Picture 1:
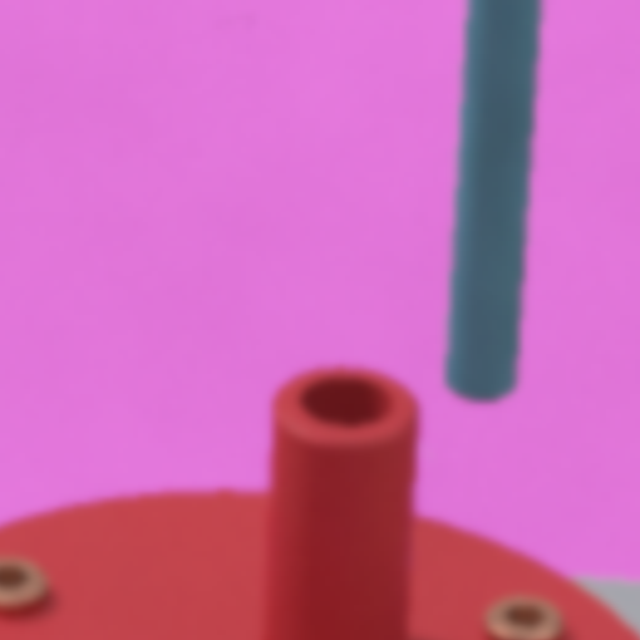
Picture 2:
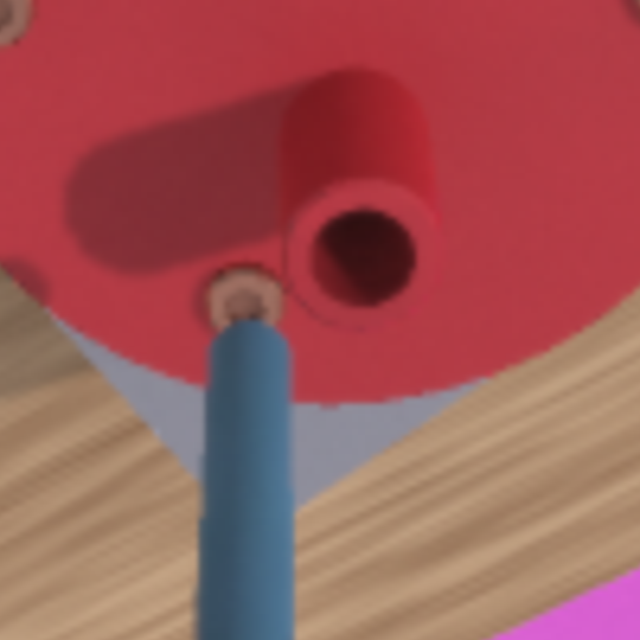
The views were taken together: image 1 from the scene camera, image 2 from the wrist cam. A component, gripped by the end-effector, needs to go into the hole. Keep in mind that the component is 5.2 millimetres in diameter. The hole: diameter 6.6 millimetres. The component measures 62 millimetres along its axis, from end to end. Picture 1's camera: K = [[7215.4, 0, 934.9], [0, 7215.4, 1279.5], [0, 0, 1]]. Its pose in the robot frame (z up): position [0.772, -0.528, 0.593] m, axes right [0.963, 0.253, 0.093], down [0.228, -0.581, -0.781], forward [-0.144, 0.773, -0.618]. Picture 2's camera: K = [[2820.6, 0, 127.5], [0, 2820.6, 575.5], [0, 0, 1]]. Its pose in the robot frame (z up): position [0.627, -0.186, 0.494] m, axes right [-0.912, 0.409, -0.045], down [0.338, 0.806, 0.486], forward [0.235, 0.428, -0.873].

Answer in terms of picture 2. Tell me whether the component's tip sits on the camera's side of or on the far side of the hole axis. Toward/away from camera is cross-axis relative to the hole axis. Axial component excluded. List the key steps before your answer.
Picture 2: tip at (249, 355), hole at (362, 258)
Picture 1: tip at (480, 387), hole at (346, 401)
Let g be the gap along the axis, d the offset away from picture 2's camera, and s the offset to the right in picture 2
s ≈ -7.2 mm
In picture 2 it looks 5.4 mm out along the axis: 0.39 g + 0.92 d + 0.05 s = 5.4
In picture 1 it looks 1.5 mm out along the axis: 0.85 g + 0.41 d + 0.32 s = 1.5
Solving: g = 1.8 mm, d = 5.5 mm
So: far side
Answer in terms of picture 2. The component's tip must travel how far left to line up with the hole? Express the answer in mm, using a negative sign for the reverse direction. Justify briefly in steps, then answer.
Tip at (249, 355), hole at (362, 258)
Gap along the axis ≈ 1.8 mm
Pushed straight in, it lands at (249, 343)
Its miss has a component of 115.2 px left
Scale that way ≈ 16.0 px/mm
Offset = 115.2 / 16.0 = 7.2 mm
So: -7.2
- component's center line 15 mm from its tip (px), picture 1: (492, 195)
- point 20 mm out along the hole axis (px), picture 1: (359, 145)
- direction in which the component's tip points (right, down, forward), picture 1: [-0.09, 0.78, 0.62]
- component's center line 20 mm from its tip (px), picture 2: (246, 503)
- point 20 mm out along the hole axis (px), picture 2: (372, 397)
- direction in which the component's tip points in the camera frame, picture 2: [0.04, -0.49, 0.87]
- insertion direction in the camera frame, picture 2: [0.04, -0.49, 0.87]
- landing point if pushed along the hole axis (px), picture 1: (479, 410)
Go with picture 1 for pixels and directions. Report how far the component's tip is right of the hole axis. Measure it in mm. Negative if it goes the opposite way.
9.1
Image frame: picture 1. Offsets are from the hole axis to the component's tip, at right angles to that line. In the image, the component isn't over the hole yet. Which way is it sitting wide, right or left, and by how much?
Right, 9.1 mm
